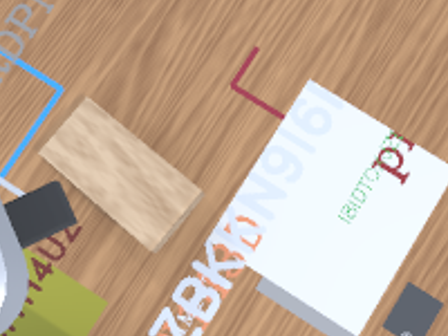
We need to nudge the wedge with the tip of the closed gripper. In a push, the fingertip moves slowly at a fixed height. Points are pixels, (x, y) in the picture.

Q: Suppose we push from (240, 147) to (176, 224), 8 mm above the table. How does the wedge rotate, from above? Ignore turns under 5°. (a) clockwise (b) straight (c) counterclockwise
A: a
